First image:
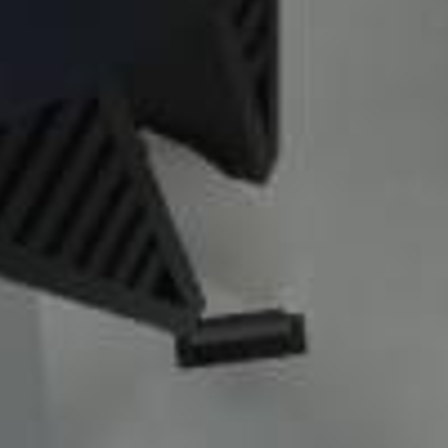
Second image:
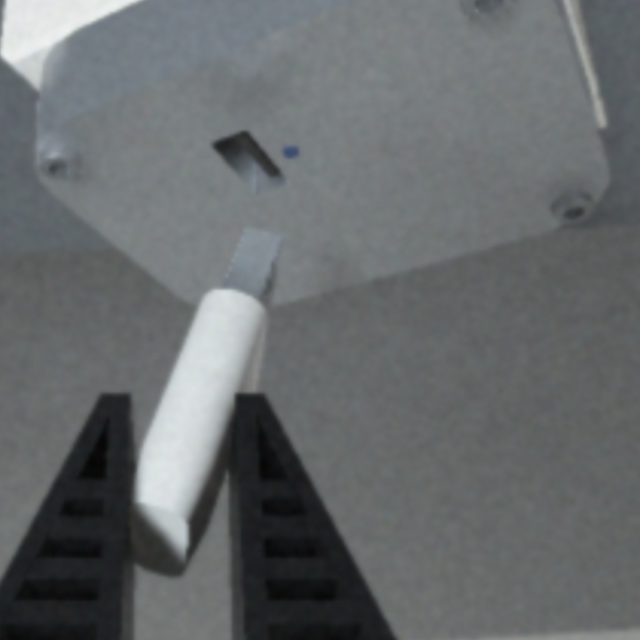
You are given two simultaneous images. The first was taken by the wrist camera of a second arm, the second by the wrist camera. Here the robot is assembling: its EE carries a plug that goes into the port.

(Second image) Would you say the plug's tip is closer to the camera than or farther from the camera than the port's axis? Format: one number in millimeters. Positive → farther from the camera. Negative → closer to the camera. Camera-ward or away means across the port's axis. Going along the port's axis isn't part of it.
+1.2

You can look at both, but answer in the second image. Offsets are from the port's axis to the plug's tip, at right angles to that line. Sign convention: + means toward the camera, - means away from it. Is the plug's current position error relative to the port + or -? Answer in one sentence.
The error is -.

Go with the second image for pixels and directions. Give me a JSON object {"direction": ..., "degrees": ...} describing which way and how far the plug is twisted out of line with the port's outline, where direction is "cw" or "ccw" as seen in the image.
{"direction": "cw", "degrees": 30.7}

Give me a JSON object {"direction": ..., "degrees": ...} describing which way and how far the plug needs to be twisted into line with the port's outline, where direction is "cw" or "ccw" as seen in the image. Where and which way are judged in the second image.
{"direction": "ccw", "degrees": 30.7}

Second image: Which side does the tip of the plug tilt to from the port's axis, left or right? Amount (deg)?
right, 16.6°

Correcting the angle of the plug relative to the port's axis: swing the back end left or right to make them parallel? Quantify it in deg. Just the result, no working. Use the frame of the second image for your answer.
right, 16.6°

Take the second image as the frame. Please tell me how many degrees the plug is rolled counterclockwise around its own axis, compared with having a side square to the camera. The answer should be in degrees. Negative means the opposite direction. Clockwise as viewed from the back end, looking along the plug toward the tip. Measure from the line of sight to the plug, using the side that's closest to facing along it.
+8.5

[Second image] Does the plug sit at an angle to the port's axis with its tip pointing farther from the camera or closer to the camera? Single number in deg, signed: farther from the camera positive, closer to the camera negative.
+13.9

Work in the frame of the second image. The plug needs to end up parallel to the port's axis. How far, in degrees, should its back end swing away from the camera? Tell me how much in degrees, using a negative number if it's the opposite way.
+13.9
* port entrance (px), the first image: (241, 337)
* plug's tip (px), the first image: (249, 272)
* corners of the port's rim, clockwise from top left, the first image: (171, 321), (304, 304), (311, 353), (177, 370)
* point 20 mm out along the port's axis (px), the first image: (231, 242)
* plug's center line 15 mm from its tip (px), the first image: (184, 231)
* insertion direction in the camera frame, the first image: [0.00, 0.41, 0.91]
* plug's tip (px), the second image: (260, 265)
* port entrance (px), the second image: (251, 164)
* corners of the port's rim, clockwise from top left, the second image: (209, 143), (246, 129), (291, 184), (256, 195)
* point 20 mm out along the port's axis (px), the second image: (256, 306)
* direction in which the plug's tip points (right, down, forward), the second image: [0.31, -0.76, 0.58]
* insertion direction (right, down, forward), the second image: [0.00, -0.91, 0.42]
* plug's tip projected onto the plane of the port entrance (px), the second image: (256, 169)
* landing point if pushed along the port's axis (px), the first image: (255, 335)

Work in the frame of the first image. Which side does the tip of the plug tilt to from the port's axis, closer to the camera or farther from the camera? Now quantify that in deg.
farther, 10.4°
